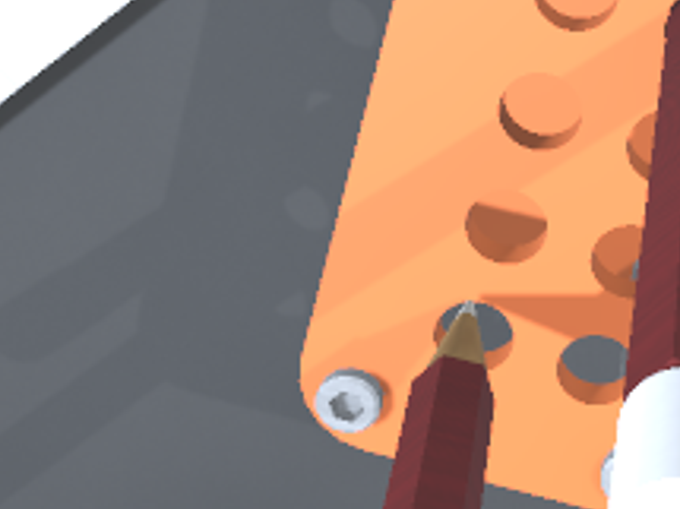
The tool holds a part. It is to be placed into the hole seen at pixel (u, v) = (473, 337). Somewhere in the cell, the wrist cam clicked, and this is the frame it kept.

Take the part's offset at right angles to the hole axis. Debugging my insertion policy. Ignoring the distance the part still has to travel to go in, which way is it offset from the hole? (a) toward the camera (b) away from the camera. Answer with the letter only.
a
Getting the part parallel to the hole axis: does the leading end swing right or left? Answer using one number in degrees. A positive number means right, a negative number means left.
4
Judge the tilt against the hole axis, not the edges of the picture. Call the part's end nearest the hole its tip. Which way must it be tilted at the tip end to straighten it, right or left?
right
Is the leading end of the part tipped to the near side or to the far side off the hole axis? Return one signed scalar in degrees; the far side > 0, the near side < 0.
1
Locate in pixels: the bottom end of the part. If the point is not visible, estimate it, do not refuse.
[469, 302]
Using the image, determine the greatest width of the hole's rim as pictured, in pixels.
81 px
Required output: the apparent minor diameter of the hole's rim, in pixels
70 px
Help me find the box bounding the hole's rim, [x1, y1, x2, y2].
[433, 301, 513, 372]
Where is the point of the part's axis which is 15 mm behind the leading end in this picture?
[454, 390]
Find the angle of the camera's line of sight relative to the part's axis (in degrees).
29°
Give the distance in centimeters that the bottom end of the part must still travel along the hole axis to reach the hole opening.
0.1 cm
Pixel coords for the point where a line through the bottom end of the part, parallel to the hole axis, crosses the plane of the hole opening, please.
[471, 295]
